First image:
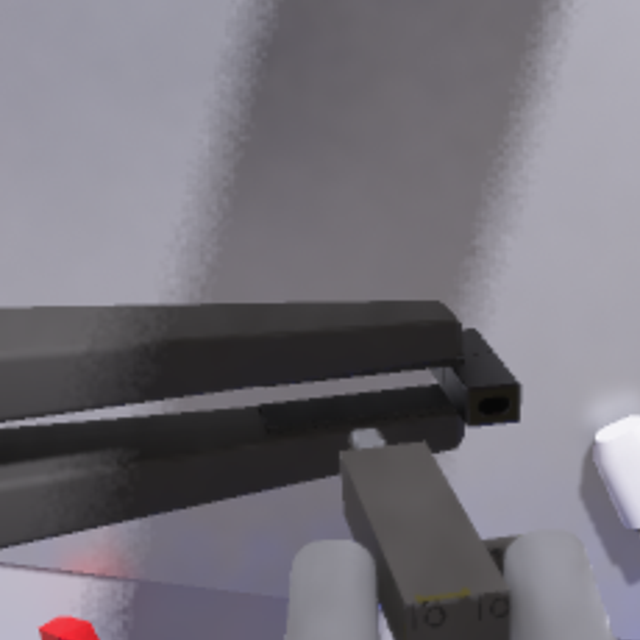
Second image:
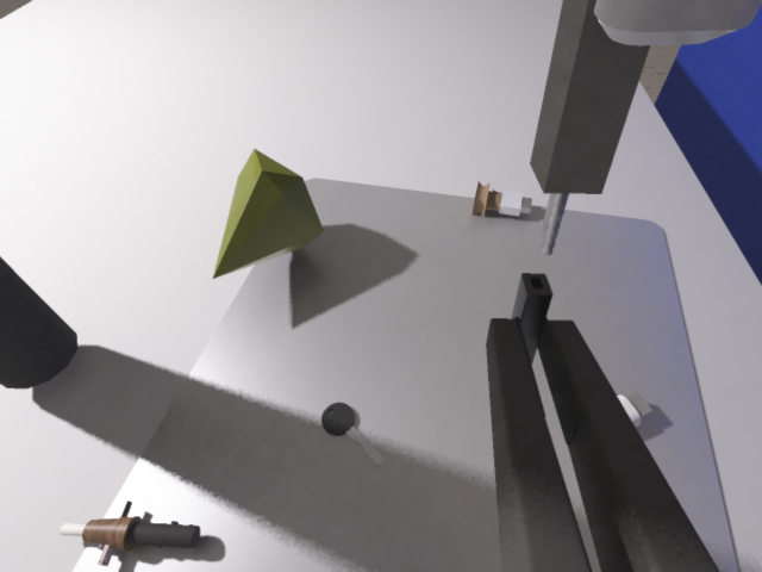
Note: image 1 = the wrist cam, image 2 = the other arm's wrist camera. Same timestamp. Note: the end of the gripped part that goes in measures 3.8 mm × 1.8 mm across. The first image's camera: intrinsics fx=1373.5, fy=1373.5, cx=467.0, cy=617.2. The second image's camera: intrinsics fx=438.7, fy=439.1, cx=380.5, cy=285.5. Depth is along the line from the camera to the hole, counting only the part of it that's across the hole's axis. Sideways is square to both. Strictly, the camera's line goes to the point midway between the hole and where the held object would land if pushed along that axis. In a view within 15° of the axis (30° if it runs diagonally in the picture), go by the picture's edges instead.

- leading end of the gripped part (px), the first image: (364, 436)
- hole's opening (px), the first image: (494, 406)
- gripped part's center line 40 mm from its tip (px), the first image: (445, 606)
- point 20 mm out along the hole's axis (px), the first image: (537, 465)
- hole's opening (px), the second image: (537, 282)
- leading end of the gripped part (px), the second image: (545, 248)
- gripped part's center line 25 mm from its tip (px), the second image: (590, 73)
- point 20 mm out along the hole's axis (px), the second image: (557, 203)
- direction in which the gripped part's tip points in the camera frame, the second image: [0.02, 0.77, 0.64]
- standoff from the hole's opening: 24.2 mm
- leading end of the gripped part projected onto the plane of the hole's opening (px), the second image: (517, 354)
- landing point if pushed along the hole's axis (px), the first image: (330, 364)

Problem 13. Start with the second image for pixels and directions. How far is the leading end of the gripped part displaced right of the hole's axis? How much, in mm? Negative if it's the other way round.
-0.1

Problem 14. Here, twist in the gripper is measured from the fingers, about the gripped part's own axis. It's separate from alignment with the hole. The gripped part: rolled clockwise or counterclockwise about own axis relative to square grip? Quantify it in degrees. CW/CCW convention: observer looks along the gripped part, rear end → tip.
0°

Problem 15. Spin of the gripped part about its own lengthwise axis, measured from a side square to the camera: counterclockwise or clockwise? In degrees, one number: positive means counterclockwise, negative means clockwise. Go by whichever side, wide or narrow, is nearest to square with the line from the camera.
20

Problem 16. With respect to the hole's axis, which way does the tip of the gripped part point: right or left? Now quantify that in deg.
0°

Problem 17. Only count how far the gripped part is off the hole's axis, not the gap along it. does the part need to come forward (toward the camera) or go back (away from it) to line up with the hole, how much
back, 23.2 mm

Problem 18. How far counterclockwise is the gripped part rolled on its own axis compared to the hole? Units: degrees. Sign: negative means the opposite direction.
0

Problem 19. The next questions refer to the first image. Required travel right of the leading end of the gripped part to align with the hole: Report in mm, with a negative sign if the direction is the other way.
15.6

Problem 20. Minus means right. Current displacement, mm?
15.6 mm
